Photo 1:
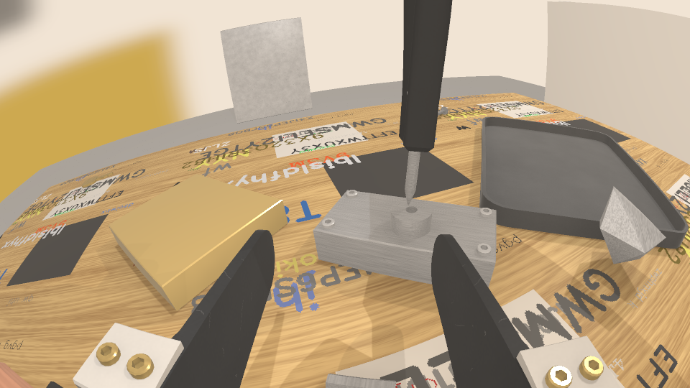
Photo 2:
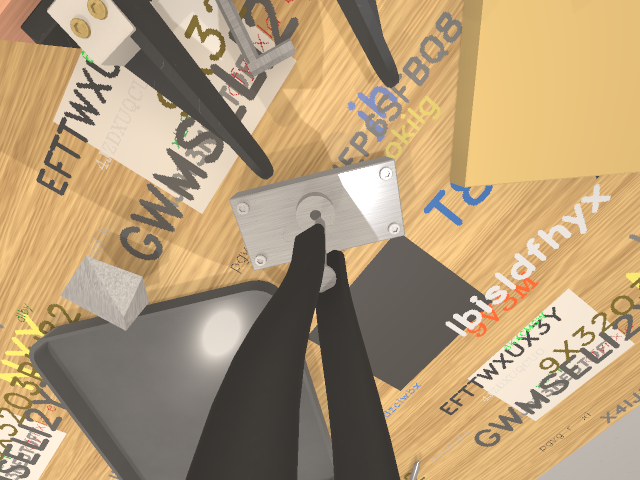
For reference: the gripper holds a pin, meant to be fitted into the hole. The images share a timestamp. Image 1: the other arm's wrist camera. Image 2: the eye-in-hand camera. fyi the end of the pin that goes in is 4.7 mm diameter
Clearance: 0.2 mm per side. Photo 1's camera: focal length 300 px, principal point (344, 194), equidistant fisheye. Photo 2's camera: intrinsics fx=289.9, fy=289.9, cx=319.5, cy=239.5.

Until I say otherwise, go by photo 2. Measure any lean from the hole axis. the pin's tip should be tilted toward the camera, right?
no

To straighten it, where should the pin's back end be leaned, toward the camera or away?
It should be leaned toward the camera.

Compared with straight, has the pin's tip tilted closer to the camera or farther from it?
Closer to the camera.

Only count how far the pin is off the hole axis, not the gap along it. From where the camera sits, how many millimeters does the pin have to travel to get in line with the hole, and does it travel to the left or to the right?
1.8 mm, to the left

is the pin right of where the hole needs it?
yes

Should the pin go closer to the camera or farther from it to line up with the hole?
Closer

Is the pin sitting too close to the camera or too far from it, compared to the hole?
Too far

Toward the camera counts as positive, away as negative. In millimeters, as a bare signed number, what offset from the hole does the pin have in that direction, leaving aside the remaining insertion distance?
-0.8
